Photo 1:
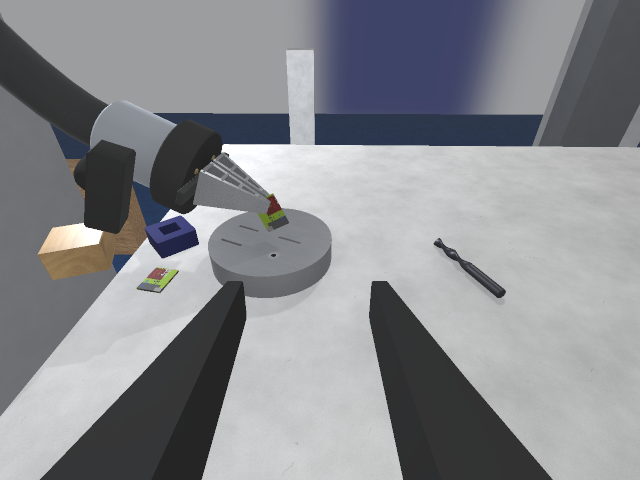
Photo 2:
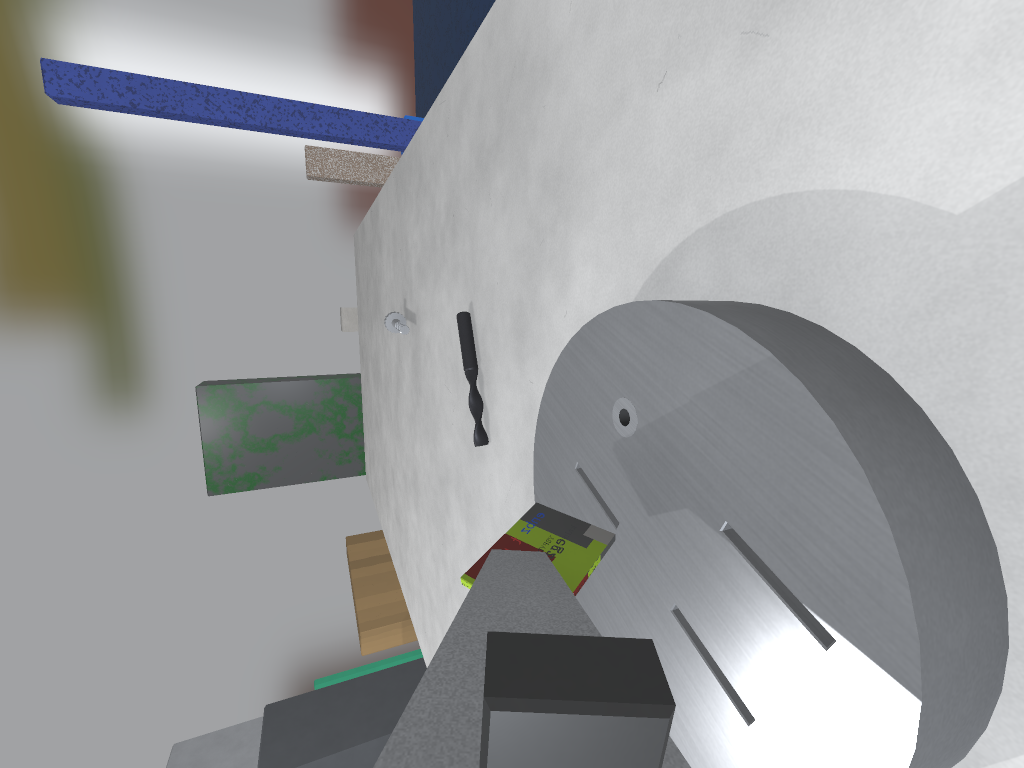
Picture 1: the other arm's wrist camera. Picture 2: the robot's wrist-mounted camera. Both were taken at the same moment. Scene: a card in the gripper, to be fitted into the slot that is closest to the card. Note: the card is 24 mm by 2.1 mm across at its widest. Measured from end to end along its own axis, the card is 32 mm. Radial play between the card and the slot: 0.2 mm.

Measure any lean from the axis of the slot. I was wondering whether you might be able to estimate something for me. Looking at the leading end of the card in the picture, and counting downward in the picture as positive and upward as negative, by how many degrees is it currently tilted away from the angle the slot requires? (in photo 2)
-26°
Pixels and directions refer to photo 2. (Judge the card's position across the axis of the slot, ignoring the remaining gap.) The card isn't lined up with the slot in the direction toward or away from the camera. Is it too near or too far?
Too near
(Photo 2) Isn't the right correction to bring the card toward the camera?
No
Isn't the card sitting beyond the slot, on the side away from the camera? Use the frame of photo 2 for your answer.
No
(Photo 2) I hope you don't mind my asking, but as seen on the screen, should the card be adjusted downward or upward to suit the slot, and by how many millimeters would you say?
Upward, 5.8 mm
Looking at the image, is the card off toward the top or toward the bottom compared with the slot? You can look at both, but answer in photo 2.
It's off toward the bottom of the image.
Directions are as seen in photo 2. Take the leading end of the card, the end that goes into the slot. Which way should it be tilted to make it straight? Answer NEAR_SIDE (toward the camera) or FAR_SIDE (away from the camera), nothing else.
NEAR_SIDE
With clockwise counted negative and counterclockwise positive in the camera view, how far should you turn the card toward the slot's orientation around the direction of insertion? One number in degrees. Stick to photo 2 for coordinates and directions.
-16°
